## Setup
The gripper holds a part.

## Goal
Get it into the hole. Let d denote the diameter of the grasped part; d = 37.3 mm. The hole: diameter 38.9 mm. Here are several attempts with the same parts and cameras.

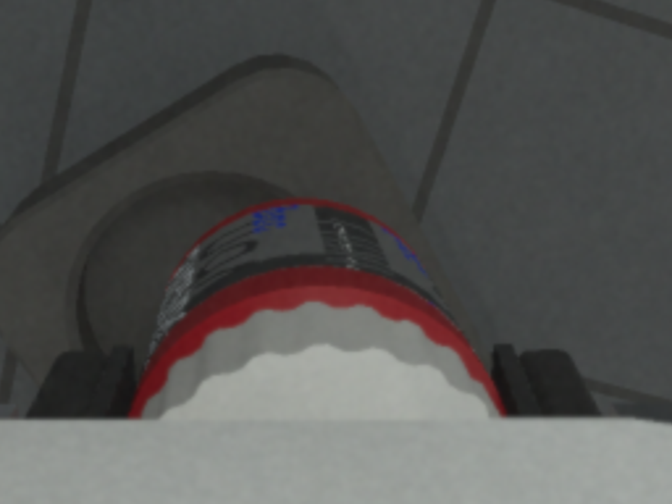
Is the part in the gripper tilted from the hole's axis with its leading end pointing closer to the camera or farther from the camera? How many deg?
farther, 2°
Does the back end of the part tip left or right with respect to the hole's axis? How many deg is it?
left, 1°
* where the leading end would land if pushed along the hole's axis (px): (294, 310)

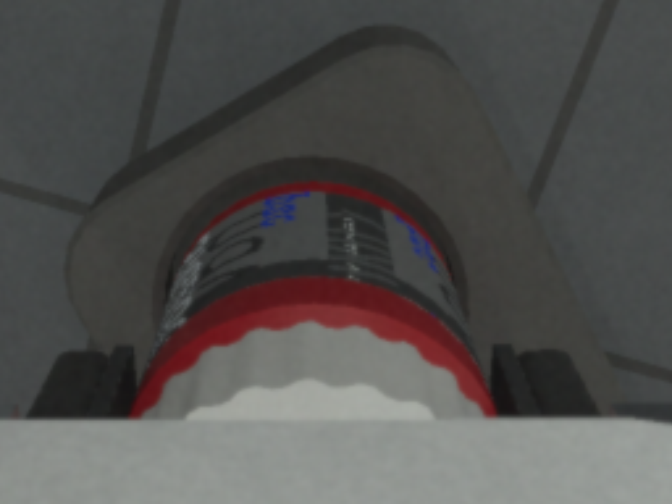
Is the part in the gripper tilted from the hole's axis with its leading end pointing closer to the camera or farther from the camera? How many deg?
0°
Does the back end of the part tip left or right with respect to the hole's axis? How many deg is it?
0°
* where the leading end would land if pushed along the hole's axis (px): (312, 317)

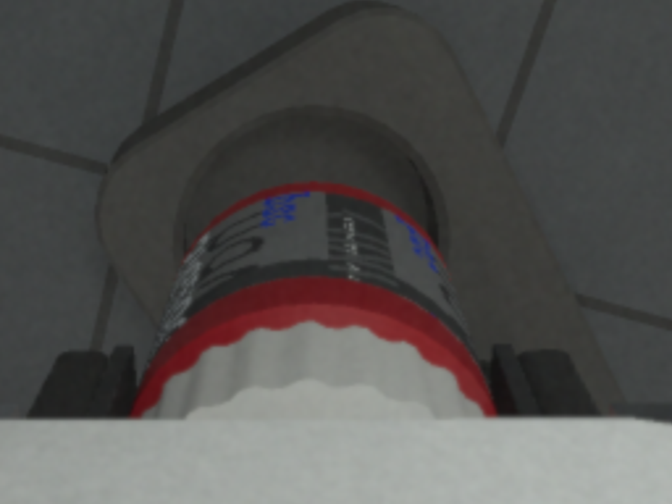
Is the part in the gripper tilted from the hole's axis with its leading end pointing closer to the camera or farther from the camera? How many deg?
closer, 1°
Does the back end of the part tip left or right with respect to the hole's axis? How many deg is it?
left, 5°
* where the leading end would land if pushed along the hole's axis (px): (300, 267)
